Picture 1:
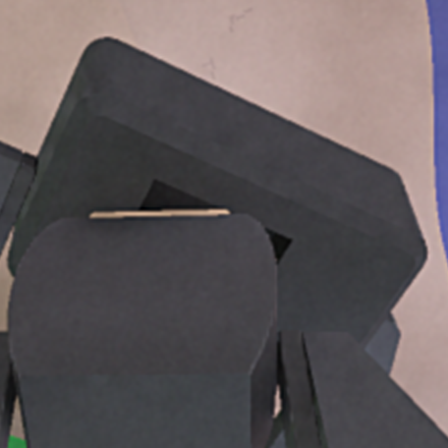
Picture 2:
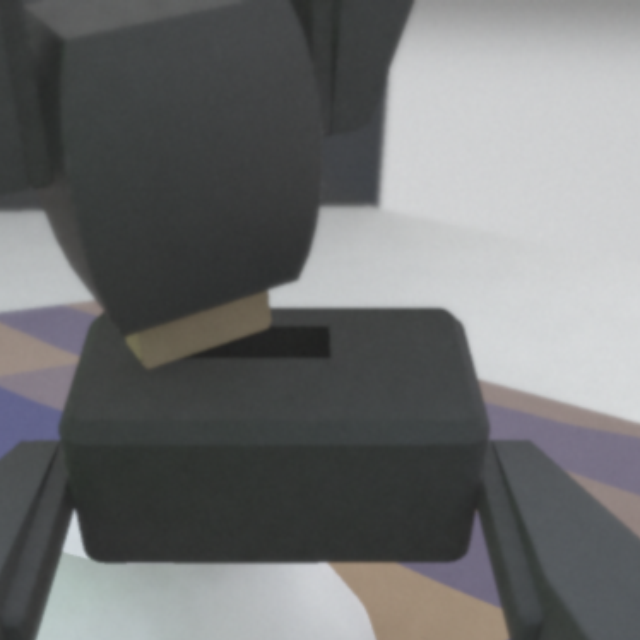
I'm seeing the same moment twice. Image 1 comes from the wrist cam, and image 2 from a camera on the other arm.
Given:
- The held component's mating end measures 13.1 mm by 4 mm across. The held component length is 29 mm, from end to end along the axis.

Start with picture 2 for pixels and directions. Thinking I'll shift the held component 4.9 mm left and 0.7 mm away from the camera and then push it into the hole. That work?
Not yet. That move goes the wrong way. Tilt the held component's rear end 3° right, pivoting on its tip. Twist it 29° clockwise, as seen from its rear end. Move the held component 4.9 mm right and 0.7 mm away from the camera. Then push it straight in.
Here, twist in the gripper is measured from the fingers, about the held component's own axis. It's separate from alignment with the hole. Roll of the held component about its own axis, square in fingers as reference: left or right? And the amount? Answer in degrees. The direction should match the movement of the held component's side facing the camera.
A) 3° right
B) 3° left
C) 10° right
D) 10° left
A
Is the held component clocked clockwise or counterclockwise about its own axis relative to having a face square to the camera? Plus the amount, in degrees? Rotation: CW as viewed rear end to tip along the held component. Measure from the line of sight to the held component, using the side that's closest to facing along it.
21° counterclockwise
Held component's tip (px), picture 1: (160, 228)
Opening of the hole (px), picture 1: (211, 234)
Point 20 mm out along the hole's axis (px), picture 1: (218, 352)
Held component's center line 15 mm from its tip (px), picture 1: (150, 317)
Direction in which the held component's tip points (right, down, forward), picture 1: [0.06, -0.62, 0.78]
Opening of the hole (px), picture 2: (252, 341)
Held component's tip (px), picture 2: (200, 338)
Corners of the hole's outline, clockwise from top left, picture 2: (178, 325), (329, 325), (331, 358), (172, 358)
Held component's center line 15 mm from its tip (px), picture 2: (180, 185)
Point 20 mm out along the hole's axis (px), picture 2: (245, 130)
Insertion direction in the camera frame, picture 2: [0.00, 0.74, 0.67]
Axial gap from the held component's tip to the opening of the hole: 1.0 mm
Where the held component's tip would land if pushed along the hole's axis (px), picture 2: (201, 347)
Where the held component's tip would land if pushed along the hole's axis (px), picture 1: (161, 223)
